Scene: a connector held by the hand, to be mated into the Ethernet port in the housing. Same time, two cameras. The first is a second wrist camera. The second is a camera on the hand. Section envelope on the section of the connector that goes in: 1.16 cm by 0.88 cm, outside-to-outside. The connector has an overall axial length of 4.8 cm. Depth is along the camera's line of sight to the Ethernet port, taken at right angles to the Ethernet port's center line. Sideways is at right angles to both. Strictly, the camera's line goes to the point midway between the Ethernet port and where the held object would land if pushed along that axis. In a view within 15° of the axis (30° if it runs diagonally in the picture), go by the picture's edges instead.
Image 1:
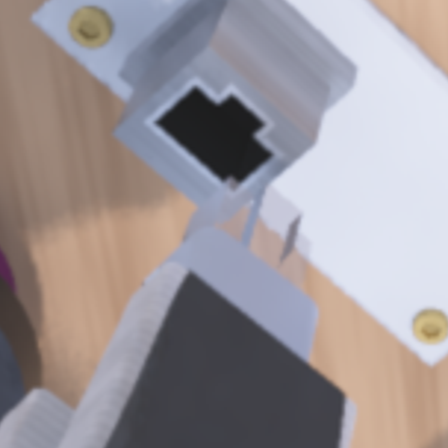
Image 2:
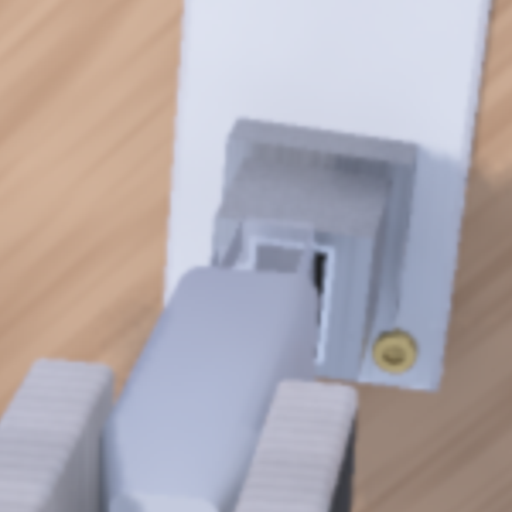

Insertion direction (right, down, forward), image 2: [-0.06, -0.39, 0.92]
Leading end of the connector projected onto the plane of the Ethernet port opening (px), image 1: (265, 184)
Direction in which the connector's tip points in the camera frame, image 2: [-0.06, -0.39, 0.92]
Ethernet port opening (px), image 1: (214, 138)
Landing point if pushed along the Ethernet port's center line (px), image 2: (295, 230)
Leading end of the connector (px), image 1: (252, 227)
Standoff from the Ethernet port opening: 10.2 mm
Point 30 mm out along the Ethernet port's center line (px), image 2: (229, 451)
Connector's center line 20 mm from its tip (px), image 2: (237, 373)
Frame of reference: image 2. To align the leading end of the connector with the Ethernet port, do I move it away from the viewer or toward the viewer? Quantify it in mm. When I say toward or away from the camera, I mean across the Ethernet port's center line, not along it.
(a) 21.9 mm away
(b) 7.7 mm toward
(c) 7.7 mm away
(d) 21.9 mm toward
c
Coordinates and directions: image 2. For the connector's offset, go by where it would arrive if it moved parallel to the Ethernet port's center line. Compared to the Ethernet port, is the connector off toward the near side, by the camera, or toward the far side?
Toward the near side, 7.7 mm.
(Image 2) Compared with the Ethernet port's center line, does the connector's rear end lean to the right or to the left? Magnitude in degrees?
0°
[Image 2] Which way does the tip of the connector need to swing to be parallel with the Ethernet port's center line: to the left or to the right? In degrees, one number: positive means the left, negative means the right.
0
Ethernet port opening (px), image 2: (287, 300)
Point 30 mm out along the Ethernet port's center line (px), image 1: (163, 273)
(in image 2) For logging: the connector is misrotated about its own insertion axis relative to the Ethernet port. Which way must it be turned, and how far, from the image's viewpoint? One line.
clockwise 3 degrees
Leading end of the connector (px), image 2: (277, 274)
